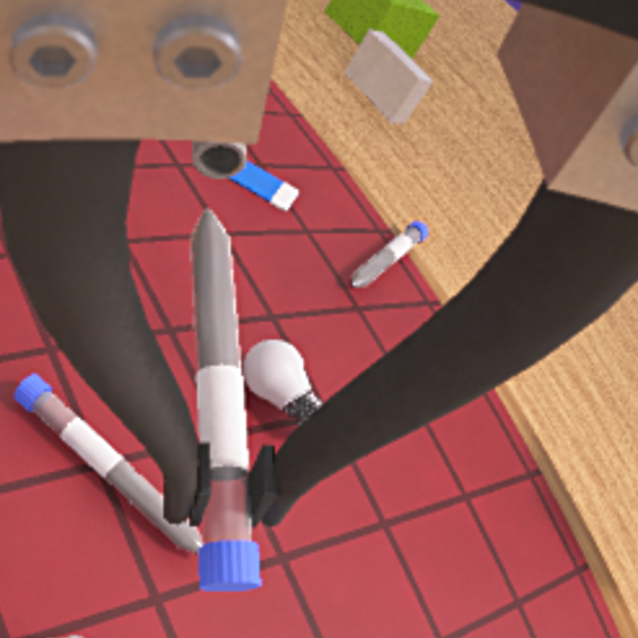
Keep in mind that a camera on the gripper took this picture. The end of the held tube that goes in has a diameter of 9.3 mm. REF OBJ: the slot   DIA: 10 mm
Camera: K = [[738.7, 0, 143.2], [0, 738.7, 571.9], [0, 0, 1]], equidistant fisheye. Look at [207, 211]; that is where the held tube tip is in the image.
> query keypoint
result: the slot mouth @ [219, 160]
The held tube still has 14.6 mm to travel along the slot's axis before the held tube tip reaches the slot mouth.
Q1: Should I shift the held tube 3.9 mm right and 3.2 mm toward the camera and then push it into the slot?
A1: Not yet. Tilt the held tube's back end 6° toward the camera, pivoting on its tip. Then make that move, and guide it straight in.
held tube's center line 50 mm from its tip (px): [220, 405]
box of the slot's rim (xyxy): [199, 145, 240, 175]
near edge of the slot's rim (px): [218, 145]
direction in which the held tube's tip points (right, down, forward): [-0.02, -0.98, 0.19]
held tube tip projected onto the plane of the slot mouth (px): [204, 171]
